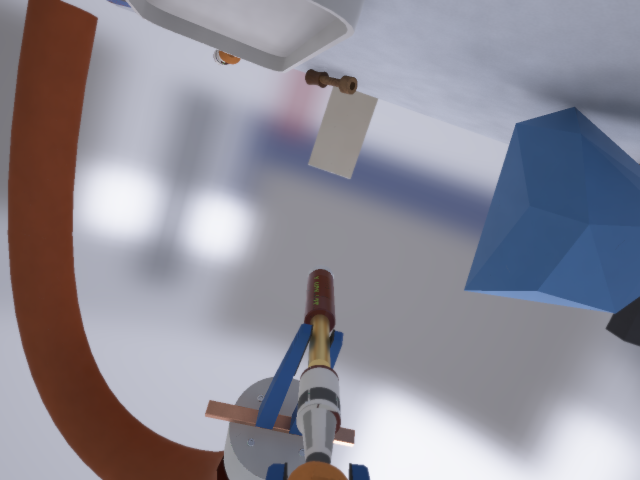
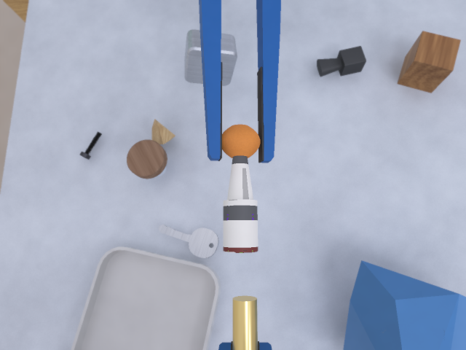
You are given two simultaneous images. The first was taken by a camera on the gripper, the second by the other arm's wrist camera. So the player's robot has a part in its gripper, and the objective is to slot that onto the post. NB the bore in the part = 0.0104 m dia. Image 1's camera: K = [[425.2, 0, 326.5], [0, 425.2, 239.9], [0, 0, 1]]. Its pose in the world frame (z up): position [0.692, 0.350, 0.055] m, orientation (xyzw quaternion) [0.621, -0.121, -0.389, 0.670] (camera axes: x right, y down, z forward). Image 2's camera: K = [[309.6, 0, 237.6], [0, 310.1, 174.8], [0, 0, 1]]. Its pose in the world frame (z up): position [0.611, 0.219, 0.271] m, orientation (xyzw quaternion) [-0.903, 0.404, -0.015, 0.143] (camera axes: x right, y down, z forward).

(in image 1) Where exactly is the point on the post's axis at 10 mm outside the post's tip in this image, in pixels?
(318, 384)

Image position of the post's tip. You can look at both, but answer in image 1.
(319, 368)

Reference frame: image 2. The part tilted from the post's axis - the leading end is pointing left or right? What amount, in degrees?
0°

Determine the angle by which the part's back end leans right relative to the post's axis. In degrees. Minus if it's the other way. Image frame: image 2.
0

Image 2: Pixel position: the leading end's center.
(240, 251)

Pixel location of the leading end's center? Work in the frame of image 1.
(319, 380)

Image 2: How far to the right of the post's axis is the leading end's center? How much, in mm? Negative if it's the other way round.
-1.6

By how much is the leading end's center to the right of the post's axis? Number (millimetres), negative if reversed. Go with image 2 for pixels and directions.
-1.6

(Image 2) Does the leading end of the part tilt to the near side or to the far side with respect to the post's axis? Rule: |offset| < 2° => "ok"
ok

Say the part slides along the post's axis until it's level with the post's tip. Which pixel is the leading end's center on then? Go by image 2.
(240, 294)

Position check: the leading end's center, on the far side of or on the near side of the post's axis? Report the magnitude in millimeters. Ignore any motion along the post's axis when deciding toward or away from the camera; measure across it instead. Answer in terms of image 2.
Far side, 7.1 mm

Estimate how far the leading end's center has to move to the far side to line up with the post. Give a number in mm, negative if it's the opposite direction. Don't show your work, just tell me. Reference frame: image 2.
-7.1

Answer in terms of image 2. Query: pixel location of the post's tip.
(244, 298)

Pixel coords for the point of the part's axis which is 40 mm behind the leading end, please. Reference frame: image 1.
(318, 469)

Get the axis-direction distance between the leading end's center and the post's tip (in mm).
17.3 mm

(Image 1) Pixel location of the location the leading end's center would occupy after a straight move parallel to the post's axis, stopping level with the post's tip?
(319, 354)

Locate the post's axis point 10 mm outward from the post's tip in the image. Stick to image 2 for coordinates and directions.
(244, 271)
